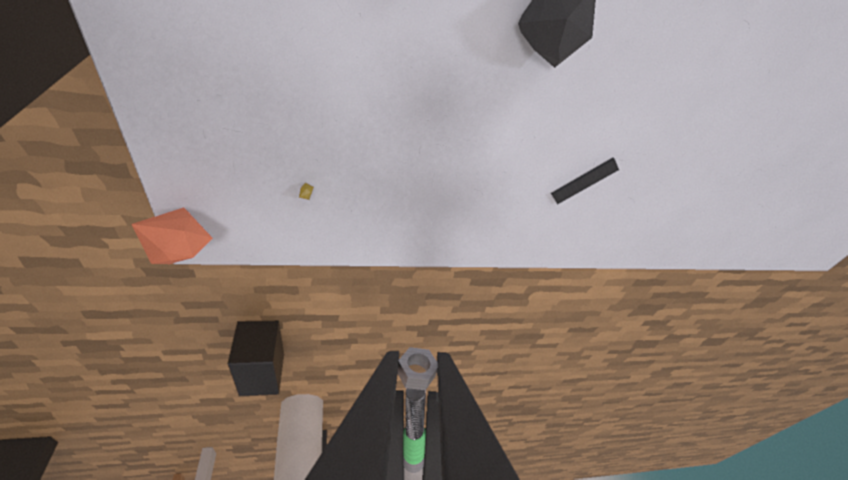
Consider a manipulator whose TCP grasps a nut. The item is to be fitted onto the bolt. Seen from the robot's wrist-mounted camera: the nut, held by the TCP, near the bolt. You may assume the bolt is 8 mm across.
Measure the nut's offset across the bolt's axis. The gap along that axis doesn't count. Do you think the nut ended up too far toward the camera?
No

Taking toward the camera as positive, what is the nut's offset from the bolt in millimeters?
-1.4 mm

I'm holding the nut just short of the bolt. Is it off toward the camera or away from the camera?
It's off away from the camera.

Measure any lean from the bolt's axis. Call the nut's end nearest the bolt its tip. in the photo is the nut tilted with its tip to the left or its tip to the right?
left
